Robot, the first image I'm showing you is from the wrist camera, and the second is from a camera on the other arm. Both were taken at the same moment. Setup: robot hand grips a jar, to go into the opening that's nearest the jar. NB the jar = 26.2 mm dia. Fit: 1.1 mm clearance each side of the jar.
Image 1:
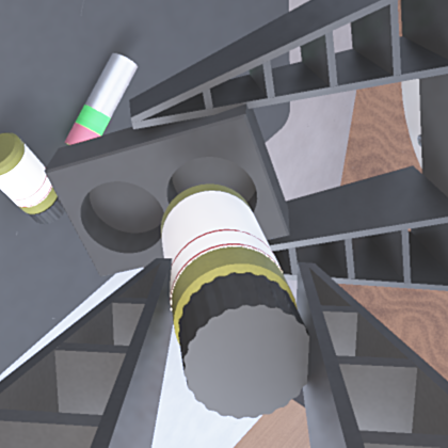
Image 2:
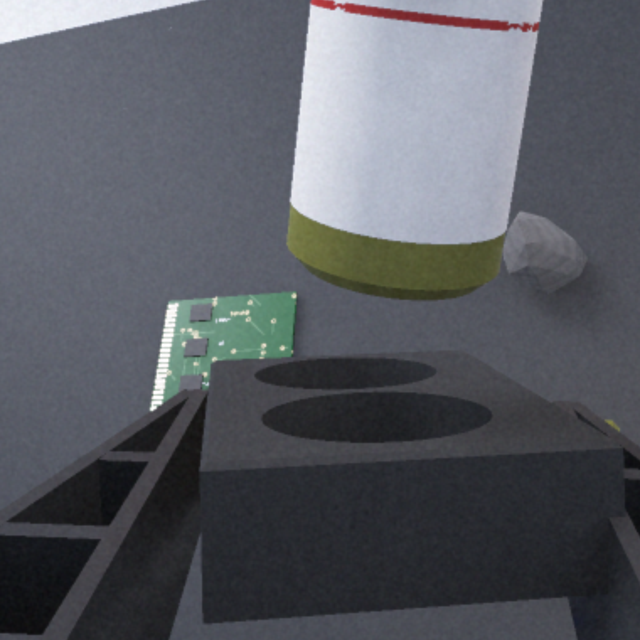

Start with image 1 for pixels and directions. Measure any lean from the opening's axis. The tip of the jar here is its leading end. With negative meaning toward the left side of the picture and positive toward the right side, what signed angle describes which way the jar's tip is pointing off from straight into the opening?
-11.1°
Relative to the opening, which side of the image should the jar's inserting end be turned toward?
Right
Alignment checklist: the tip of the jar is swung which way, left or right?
left
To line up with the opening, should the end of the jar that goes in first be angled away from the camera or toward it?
toward
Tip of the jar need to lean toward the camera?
Yes
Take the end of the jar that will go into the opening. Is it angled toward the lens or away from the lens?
Away from the lens
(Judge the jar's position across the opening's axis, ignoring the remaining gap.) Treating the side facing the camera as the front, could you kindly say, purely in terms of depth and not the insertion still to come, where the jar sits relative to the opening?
In front of it
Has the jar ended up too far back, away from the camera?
No
